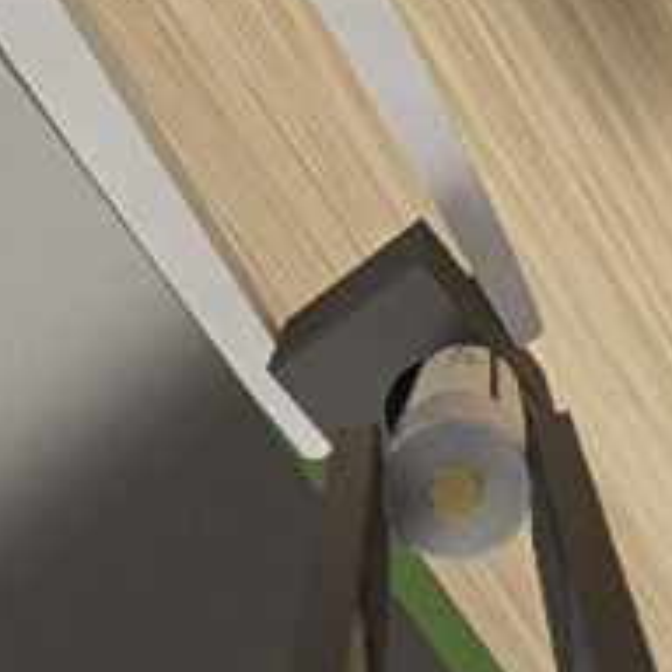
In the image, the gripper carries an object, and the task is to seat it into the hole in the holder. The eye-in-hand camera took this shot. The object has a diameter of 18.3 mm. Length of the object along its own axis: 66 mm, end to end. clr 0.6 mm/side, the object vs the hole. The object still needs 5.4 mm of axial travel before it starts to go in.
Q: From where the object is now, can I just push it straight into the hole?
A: Not yet. Tilt the object's back end 2° right and 10° farther from the camera, pivoting on its tip. Shift the object 4.7 mm left and 4.0 mm farther from the camera. Then push it straight in.
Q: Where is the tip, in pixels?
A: (466, 397)
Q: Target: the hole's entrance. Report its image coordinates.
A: (440, 411)
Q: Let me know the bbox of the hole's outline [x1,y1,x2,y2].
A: [384, 358, 495, 463]
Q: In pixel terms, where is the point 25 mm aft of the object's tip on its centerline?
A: (462, 425)
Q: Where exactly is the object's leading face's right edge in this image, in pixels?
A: (519, 394)
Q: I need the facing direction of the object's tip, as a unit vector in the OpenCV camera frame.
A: [0.00, -0.06, 1.00]
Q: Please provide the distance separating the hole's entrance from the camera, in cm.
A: 22.4 cm
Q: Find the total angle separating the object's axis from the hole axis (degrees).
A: 10
